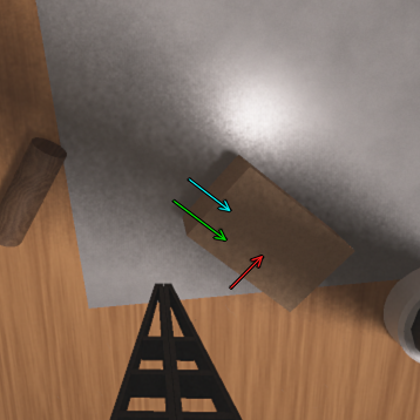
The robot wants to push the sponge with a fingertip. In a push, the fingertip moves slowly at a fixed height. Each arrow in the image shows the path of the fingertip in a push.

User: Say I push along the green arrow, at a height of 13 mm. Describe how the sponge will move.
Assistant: It slides, and turns counterclockwise by about 15° (seen from above).
